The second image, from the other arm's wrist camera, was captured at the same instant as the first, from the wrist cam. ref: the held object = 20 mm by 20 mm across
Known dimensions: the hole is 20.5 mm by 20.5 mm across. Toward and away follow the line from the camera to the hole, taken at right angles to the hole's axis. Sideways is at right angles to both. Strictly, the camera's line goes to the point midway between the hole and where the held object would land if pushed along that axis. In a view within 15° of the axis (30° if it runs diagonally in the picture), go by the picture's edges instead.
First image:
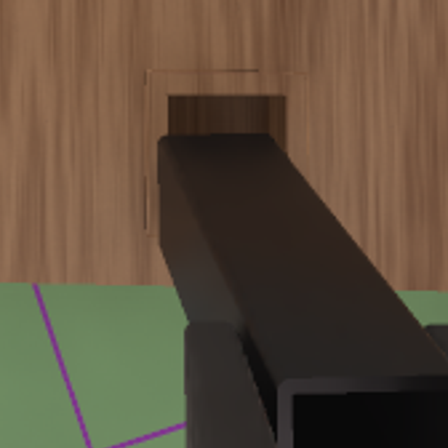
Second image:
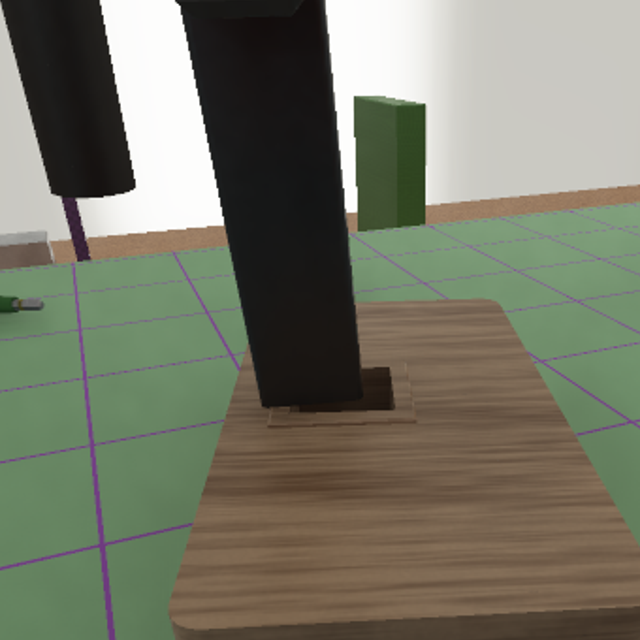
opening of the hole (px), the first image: (227, 154)
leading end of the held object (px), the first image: (216, 192)
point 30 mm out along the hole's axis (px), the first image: (254, 211)
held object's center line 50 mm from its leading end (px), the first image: (294, 332)
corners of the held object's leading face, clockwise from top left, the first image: (157, 135), (273, 132), (275, 249), (158, 252)
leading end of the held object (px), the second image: (313, 378)
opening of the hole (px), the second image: (342, 388)
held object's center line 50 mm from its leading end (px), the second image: (272, 104)
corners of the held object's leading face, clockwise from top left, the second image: (267, 360), (360, 352), (363, 399), (260, 408)
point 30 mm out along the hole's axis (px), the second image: (334, 237)
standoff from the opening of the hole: 1.4 mm
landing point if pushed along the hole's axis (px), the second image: (313, 385)
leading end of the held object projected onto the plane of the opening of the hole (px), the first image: (215, 189)
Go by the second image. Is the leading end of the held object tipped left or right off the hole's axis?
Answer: right
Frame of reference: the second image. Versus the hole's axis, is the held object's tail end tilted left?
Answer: yes
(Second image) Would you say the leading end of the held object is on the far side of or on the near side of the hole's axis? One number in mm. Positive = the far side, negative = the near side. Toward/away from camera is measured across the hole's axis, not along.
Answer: +2.4
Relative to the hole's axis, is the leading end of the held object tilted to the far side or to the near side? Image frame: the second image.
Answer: far side
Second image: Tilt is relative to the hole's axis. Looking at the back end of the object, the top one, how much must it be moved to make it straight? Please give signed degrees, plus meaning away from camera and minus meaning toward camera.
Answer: +4.5°
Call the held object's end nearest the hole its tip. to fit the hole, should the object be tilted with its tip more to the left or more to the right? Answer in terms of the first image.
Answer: right
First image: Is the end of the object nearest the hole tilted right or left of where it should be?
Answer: left
